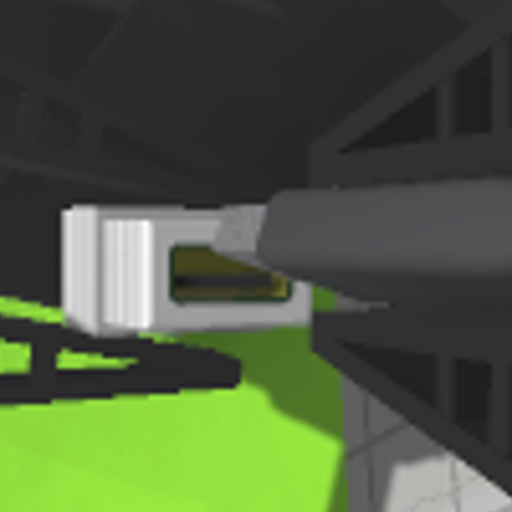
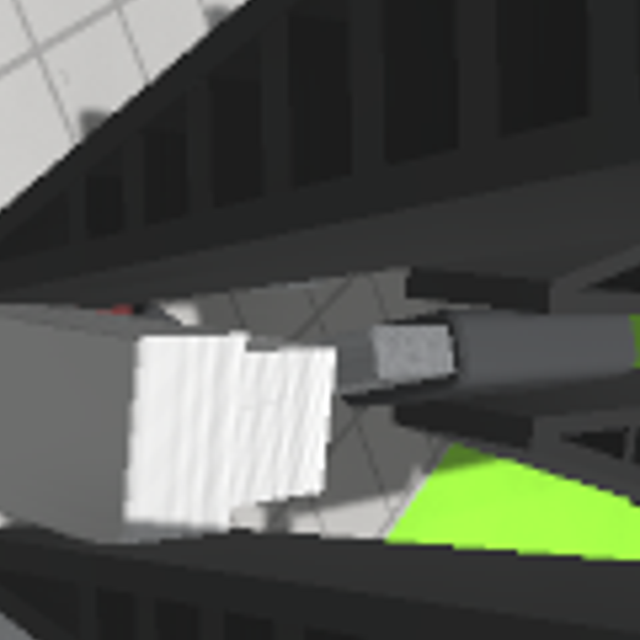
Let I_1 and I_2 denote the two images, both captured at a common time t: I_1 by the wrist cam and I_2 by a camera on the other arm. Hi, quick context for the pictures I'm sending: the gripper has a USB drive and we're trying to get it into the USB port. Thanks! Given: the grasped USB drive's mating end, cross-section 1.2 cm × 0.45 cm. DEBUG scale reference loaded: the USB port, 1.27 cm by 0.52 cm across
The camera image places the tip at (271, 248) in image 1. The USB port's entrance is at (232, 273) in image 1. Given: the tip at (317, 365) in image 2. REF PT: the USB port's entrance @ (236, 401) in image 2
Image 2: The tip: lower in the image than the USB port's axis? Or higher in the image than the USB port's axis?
Higher
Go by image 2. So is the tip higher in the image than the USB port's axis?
Yes
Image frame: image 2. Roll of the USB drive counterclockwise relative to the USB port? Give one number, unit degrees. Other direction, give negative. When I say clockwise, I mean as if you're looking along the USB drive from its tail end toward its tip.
-18.1
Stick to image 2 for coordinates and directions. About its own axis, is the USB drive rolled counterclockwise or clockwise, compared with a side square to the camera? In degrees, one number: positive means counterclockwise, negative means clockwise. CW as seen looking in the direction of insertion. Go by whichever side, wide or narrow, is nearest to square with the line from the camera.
-7.4
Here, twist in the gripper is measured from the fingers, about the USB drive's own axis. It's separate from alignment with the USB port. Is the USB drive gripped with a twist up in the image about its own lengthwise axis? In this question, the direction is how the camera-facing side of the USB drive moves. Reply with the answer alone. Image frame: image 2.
Yes
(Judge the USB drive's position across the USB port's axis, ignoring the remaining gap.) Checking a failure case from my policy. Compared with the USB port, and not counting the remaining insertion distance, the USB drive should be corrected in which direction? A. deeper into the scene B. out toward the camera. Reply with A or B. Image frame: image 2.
A
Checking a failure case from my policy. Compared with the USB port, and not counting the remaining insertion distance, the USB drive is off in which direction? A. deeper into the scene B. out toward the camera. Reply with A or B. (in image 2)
B
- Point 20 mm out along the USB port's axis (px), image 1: (320, 277)
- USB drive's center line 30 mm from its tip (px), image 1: (434, 248)
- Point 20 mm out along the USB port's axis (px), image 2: (375, 389)
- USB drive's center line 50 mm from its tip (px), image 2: (584, 349)
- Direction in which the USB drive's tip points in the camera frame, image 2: [-0.72, 0.07, -0.69]
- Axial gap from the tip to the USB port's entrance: 0.010 m
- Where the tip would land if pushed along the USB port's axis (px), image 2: (243, 369)
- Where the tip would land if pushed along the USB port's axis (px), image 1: (229, 247)
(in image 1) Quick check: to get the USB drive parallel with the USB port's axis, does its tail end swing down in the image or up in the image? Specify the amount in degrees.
0.0°
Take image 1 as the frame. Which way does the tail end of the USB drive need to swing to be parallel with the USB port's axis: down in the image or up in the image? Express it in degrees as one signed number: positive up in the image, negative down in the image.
0.0
